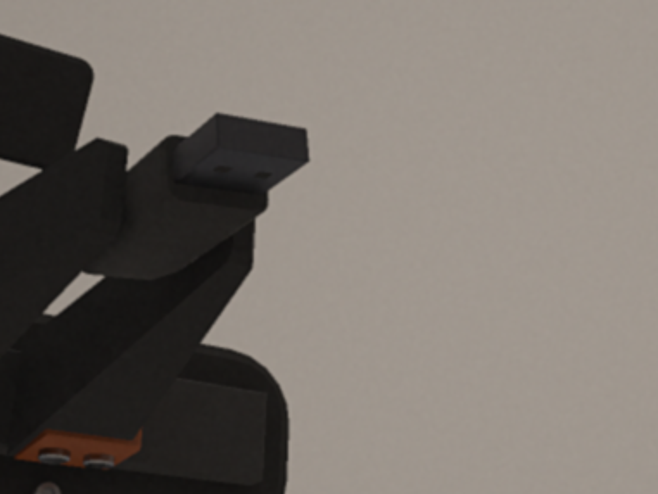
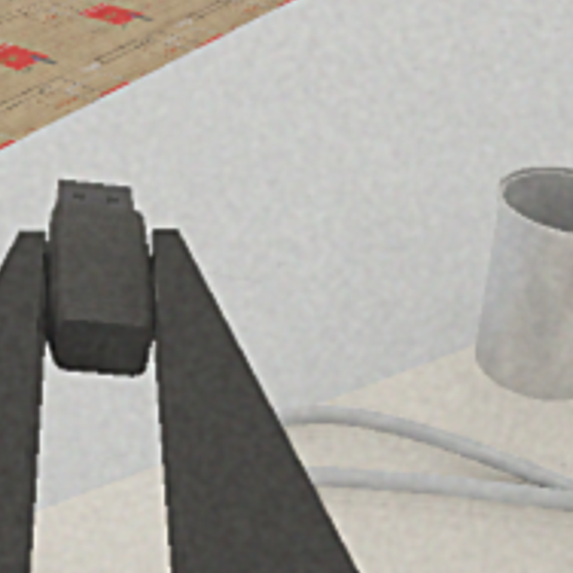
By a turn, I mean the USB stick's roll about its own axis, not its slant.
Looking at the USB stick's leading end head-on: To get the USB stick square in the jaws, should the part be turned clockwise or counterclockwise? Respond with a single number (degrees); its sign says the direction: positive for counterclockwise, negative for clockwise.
-8

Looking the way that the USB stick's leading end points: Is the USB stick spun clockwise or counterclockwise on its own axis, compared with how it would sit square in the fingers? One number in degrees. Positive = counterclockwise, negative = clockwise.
-8

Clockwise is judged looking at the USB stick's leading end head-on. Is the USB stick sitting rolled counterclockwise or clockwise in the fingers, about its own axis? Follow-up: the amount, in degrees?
Counterclockwise, 8°

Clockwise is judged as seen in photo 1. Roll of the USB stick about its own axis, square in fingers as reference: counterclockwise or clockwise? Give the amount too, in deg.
Counterclockwise, 8°
